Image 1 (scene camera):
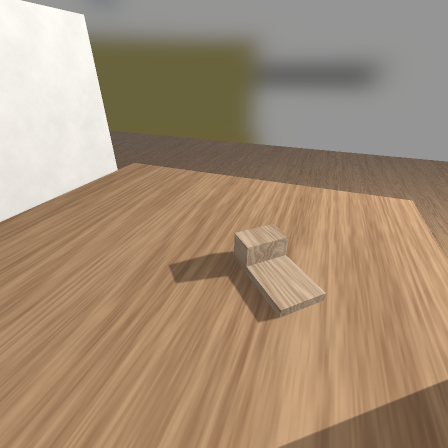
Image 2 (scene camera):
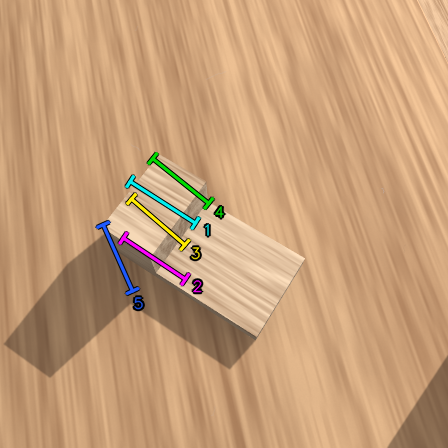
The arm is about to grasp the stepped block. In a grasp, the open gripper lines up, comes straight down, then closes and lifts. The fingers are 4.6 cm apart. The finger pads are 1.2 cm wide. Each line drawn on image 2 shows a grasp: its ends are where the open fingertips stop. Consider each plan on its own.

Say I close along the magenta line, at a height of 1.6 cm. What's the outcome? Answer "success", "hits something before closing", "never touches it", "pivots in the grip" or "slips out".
hits something before closing

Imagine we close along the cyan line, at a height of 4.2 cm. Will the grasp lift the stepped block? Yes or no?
No

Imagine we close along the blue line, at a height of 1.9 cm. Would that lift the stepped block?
No.
